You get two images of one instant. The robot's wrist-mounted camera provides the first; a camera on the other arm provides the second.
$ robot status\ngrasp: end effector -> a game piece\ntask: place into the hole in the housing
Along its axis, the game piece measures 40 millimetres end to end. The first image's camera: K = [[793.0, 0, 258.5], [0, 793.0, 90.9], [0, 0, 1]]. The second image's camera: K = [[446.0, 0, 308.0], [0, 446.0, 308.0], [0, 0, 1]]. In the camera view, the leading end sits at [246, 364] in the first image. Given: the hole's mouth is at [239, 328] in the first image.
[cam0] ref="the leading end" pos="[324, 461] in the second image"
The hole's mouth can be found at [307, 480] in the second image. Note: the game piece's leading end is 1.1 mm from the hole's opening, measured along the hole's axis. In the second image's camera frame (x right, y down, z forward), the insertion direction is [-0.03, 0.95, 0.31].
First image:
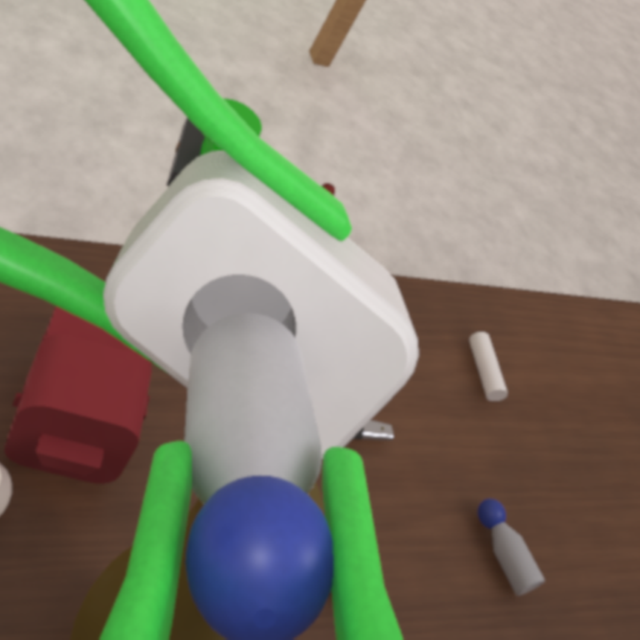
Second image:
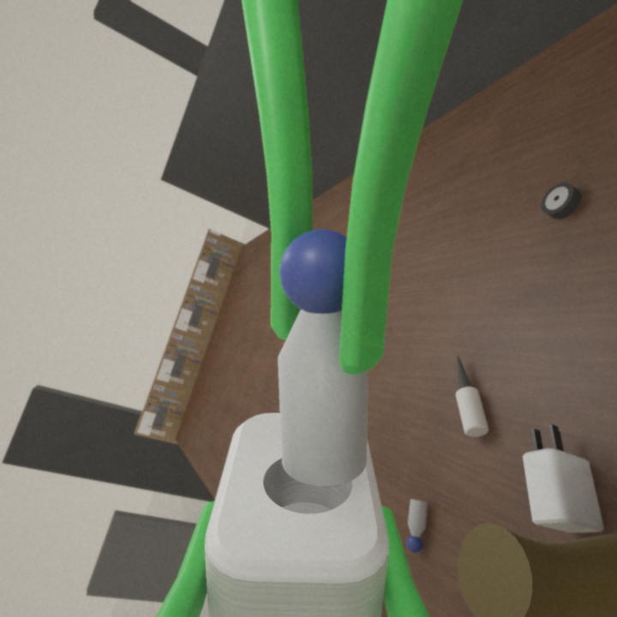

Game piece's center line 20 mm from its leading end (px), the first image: [253, 462]
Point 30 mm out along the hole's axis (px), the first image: [226, 481]
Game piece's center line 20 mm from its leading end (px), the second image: [323, 353]
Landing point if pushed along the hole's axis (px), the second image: [323, 467]
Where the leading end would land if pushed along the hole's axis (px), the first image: [246, 359]
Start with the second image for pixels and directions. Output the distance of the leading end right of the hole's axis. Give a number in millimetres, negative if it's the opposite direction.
3
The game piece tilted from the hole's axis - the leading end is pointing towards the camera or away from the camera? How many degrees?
3 degrees towards
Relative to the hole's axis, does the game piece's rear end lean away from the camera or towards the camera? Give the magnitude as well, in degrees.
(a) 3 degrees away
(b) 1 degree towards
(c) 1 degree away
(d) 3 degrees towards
a
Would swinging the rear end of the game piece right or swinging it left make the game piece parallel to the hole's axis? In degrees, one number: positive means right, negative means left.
3
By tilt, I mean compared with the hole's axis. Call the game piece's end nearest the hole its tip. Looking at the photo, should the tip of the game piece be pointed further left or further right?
It should be pointed further left.
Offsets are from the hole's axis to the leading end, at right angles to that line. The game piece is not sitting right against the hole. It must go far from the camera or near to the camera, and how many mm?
Near to the camera, by 4 mm.
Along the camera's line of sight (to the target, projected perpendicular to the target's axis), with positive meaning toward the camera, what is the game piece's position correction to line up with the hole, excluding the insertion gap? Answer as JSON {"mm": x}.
{"mm": 4}
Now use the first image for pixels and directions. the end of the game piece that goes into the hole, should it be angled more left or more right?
right
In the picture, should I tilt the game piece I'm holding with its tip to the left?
No
